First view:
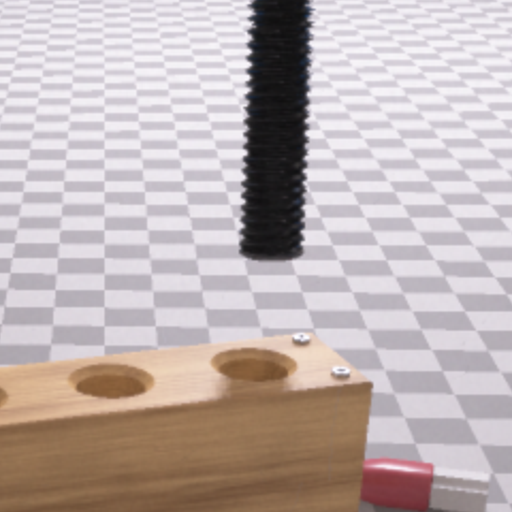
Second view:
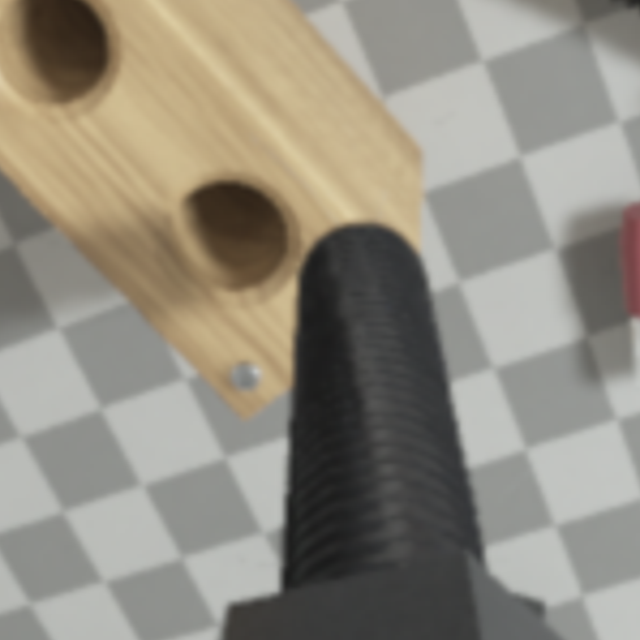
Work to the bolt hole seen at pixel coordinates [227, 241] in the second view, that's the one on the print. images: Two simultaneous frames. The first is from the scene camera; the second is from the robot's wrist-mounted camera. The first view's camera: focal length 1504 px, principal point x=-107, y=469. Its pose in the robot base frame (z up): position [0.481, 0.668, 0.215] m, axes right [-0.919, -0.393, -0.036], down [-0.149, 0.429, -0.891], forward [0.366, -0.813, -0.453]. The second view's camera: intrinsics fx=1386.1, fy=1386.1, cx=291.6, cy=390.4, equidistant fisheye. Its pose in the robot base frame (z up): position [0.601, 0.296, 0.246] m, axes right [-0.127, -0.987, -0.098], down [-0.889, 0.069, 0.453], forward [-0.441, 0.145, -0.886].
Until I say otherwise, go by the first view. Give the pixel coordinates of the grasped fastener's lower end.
x=271, y=254

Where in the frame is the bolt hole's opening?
x=253, y=364

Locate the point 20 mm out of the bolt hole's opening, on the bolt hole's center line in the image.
x=259, y=285

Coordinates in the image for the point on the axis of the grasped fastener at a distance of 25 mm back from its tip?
x=275, y=151

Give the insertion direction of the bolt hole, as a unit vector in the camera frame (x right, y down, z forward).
[0.04, 0.89, 0.45]

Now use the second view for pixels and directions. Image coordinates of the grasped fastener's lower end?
x=362, y=280

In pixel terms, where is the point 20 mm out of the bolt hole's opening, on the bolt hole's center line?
x=204, y=299

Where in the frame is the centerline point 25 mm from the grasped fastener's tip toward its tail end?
x=368, y=359

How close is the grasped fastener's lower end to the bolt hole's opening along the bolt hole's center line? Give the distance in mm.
20.9 mm

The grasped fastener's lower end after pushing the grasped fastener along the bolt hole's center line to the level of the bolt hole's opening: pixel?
x=370, y=221

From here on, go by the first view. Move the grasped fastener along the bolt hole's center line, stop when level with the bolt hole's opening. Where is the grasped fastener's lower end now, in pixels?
x=264, y=334

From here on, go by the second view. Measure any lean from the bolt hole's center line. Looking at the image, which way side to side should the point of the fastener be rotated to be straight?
Right

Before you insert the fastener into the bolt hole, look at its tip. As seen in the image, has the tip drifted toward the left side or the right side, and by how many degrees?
The left side, 3 degrees

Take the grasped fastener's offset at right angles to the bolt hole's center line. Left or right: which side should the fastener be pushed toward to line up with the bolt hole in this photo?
left

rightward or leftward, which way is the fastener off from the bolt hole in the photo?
rightward

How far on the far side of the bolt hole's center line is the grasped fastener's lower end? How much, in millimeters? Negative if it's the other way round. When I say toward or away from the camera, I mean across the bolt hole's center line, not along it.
-8.3

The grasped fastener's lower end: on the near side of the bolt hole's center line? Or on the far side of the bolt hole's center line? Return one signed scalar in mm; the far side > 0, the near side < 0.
-8.3

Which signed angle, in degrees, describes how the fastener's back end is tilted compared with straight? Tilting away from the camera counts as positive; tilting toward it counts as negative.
-5°

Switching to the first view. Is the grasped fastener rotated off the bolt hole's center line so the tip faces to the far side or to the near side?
Near side

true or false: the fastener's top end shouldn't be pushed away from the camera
true
